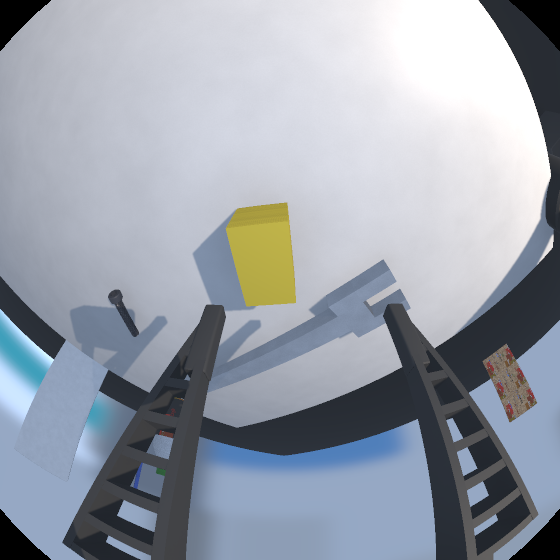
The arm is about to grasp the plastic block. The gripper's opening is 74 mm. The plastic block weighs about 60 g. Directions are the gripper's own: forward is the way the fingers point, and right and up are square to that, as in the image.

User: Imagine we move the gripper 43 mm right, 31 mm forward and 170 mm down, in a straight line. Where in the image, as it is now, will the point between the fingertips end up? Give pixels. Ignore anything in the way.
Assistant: (331, 397)

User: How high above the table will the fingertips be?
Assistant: 42 mm

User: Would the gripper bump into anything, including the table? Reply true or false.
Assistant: false

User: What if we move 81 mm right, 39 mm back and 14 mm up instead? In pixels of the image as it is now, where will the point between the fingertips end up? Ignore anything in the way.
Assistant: (504, 344)

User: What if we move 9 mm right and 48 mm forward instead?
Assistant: (315, 256)

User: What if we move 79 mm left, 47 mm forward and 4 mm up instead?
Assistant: (177, 253)

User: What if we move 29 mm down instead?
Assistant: (303, 349)

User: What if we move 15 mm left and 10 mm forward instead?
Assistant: (273, 297)

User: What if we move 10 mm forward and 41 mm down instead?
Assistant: (301, 348)

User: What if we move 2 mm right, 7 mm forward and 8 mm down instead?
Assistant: (310, 313)

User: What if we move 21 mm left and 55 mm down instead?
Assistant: (267, 373)
